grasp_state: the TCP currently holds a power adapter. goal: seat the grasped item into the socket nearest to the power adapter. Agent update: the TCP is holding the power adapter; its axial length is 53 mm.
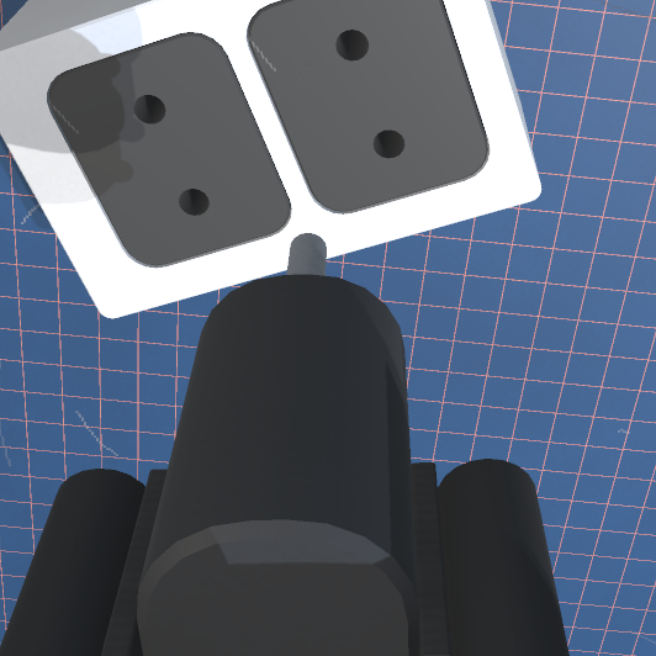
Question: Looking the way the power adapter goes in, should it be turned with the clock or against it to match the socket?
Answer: Against it
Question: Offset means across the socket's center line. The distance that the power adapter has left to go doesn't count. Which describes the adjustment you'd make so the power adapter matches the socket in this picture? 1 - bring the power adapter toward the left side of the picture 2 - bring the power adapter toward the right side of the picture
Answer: 2
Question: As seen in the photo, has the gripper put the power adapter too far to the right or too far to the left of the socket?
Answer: It has put it too far to the left.
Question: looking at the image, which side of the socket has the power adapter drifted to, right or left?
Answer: left
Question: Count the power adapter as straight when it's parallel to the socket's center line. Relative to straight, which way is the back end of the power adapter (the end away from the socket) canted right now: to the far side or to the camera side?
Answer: Camera side
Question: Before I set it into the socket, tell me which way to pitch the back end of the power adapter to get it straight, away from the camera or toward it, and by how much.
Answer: Away from the camera by 2°
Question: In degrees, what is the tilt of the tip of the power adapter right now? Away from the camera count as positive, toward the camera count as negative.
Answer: +2°
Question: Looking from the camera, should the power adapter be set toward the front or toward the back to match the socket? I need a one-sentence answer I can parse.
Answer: It should be set toward the front.
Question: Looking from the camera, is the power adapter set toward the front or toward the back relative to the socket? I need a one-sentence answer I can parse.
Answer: It is set toward the back.
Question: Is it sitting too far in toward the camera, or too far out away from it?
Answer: Too far out away from it
